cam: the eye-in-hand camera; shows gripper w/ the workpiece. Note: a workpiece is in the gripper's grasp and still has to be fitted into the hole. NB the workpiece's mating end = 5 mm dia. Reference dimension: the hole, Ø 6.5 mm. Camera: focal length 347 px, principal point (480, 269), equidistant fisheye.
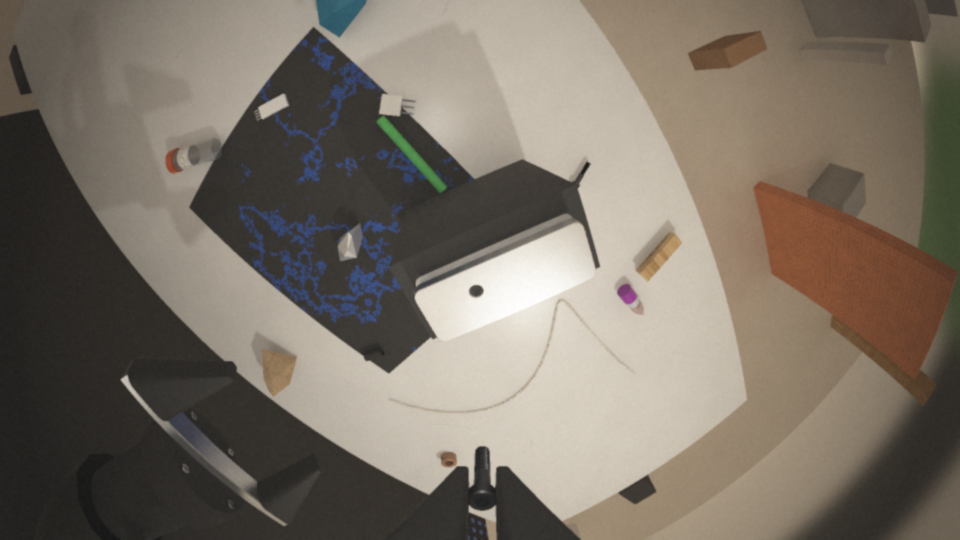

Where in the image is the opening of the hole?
(476, 291)

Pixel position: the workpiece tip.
(482, 451)

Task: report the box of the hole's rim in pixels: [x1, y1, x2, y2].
[469, 285, 482, 297]

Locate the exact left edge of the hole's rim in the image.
(469, 292)

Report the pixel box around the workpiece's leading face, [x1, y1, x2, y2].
[474, 445, 489, 457]

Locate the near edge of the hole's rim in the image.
(475, 285)

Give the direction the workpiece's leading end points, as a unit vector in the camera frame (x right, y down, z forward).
[0.01, -0.07, 1.00]

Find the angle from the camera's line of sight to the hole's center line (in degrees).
28

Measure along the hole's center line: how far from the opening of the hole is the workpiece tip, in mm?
78.0 mm

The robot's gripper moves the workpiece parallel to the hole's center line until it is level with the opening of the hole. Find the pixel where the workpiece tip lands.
(462, 322)

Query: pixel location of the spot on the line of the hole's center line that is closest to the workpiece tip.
(506, 414)

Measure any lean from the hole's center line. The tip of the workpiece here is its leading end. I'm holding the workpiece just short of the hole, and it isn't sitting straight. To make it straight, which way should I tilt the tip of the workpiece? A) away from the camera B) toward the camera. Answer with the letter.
B

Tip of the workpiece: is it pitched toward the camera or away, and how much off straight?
Away, 21°

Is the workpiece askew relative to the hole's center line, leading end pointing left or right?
right

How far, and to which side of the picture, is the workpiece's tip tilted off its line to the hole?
4° to the right

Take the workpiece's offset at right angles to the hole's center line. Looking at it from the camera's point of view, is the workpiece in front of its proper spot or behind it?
behind

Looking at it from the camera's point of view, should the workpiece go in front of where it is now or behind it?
front

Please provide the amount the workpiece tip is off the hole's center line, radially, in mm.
18.8
